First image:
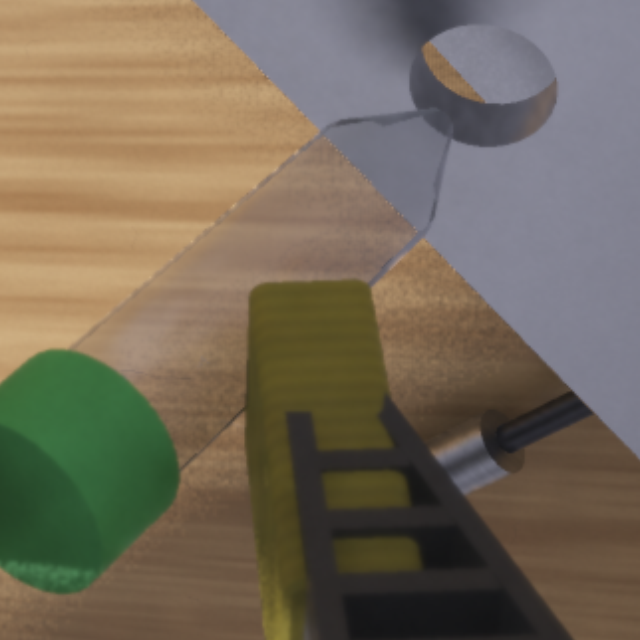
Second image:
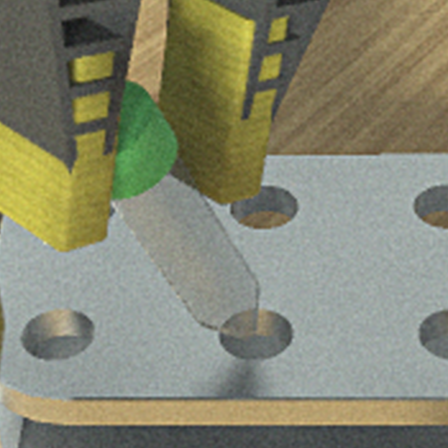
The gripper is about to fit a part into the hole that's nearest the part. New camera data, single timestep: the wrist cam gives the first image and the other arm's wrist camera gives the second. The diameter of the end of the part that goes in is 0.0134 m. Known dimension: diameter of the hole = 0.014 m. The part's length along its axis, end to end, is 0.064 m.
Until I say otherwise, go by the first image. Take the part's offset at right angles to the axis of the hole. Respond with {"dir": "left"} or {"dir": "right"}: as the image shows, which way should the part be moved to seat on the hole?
{"dir": "right"}
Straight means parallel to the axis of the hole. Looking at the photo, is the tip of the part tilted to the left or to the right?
To the right.
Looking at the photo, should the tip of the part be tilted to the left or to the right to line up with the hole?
To the left.
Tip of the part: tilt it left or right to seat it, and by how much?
Left by 21°
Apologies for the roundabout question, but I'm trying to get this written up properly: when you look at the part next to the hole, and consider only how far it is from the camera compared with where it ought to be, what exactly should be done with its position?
Move it closer to the camera
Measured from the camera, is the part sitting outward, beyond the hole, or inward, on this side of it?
Outward
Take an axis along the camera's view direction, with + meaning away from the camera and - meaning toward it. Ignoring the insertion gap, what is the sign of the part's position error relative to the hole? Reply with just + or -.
+
